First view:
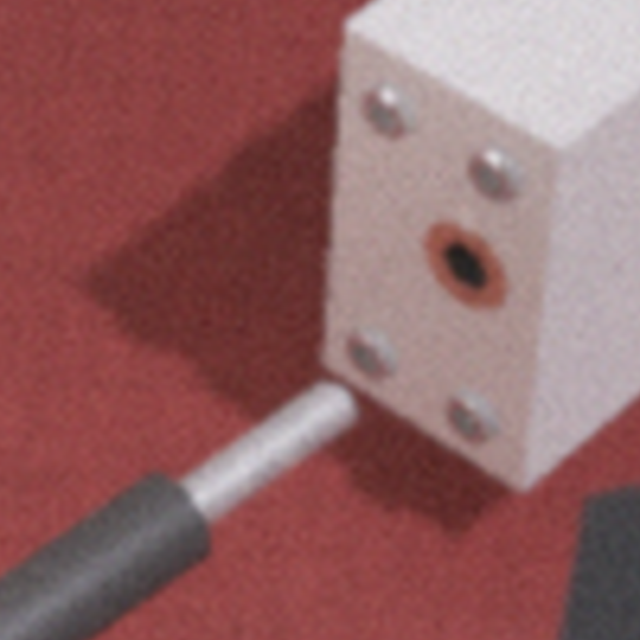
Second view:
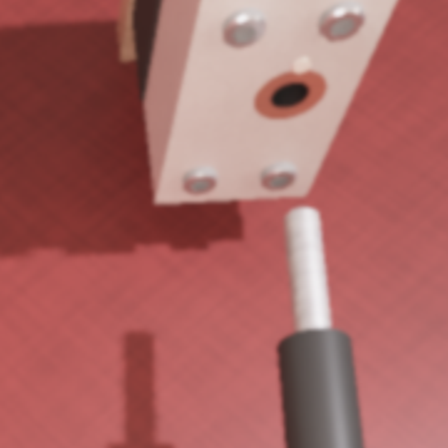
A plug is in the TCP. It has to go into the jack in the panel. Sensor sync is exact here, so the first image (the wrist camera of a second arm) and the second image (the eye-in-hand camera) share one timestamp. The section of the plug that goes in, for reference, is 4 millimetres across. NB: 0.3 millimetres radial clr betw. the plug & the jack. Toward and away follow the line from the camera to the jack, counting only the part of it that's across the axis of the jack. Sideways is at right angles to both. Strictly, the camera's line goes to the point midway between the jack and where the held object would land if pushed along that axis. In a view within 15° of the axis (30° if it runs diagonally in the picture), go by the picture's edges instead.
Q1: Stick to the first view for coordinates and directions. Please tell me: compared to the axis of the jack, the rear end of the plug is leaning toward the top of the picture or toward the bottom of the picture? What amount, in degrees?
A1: 3 degrees up
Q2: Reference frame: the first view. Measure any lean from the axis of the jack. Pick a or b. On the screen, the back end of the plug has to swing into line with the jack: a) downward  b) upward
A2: a
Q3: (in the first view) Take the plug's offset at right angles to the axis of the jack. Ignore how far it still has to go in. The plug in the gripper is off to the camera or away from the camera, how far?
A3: Away from the camera, 3.4 mm.
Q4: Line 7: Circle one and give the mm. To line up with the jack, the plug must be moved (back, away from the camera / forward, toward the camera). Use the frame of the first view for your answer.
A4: Forward, toward the camera, 3.4 mm
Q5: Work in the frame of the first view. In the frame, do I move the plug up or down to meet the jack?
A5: up
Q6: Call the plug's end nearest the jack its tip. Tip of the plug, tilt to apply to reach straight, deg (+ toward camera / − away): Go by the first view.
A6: -2°
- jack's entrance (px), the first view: (465, 265)
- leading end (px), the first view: (341, 400)
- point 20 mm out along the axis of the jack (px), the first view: (300, 396)
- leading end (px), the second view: (300, 214)
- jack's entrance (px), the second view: (289, 95)
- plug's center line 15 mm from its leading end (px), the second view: (311, 321)
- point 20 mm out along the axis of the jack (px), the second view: (315, 228)
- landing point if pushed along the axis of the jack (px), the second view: (282, 117)
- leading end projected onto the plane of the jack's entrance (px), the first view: (463, 302)
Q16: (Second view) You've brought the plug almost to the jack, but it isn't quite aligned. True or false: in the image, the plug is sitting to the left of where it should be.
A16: True
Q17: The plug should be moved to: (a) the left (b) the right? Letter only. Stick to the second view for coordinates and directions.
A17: b
